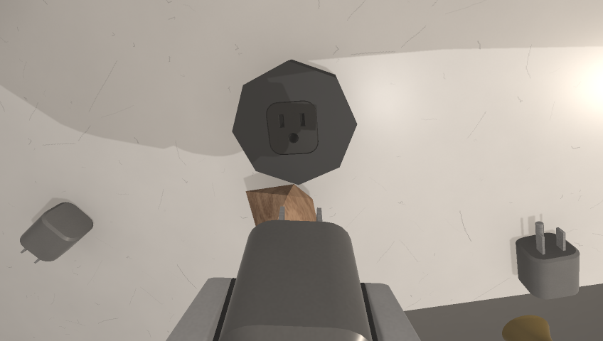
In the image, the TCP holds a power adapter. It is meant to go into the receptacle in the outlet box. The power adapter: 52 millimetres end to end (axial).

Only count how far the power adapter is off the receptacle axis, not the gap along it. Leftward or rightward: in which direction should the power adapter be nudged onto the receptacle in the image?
Leftward

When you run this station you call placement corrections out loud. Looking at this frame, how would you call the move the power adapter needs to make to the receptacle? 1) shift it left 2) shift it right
1

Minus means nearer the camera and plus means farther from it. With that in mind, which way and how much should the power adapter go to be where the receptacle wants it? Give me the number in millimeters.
-11 mm

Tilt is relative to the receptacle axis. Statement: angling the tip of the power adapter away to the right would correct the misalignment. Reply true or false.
true

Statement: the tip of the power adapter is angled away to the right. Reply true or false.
false

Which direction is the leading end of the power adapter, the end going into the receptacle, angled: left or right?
left

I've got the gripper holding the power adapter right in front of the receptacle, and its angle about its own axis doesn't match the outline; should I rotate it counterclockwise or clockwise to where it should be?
Rotate it 6.4° counterclockwise.

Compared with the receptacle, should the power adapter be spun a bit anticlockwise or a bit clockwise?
anticlockwise

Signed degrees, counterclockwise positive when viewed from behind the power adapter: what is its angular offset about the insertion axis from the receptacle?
-6.4

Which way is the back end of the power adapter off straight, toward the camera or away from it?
Away from the camera, by 2.0°.
